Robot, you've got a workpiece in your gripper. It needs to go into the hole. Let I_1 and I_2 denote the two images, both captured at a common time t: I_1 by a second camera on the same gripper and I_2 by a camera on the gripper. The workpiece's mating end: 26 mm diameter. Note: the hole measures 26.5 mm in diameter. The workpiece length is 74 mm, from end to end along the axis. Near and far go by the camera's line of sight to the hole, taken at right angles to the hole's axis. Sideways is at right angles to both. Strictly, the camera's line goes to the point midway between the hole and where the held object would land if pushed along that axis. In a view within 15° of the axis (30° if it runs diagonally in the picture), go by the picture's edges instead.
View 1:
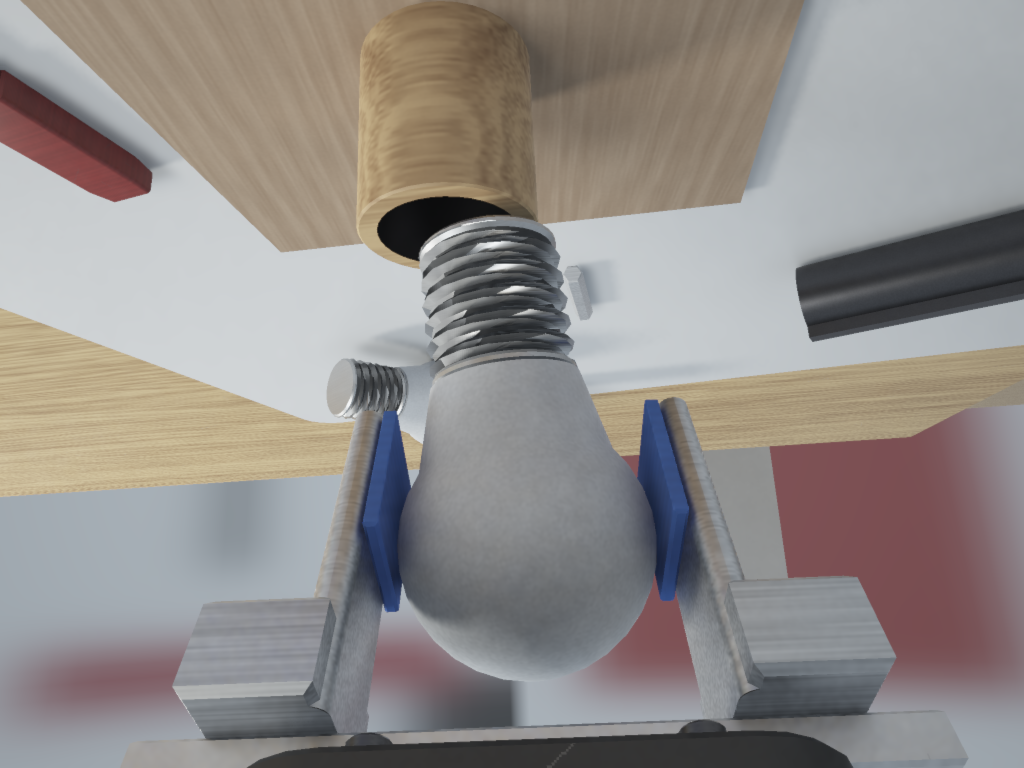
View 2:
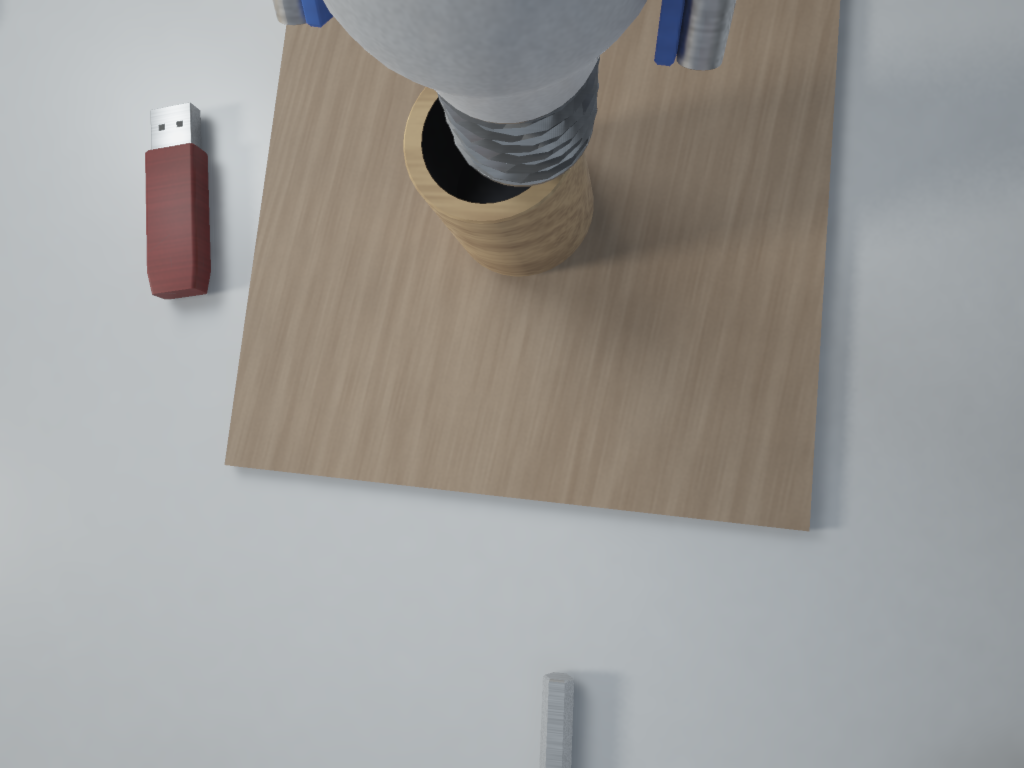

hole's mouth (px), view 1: (448, 233)
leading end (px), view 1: (487, 248)
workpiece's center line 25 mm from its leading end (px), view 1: (504, 378)
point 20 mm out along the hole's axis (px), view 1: (450, 334)
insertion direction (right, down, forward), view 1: [-0.04, -0.96, 0.27]
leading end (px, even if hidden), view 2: (524, 120)
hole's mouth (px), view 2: (489, 135)
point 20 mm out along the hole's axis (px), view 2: (461, 77)
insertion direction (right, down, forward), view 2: [0.18, 0.12, 0.98]
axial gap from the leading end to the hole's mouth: 4 mm
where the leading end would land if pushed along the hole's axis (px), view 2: (528, 131)
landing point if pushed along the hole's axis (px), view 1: (486, 227)
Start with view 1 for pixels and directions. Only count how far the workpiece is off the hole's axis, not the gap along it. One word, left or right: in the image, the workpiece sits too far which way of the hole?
right
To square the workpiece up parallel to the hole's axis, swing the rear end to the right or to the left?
left
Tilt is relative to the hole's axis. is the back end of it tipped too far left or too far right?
right
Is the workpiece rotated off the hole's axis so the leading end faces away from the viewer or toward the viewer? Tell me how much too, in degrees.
0°
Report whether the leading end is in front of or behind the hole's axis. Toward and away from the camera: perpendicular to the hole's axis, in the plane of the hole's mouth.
in front
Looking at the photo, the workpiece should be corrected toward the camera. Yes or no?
No
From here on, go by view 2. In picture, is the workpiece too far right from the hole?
Yes
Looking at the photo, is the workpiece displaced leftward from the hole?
No
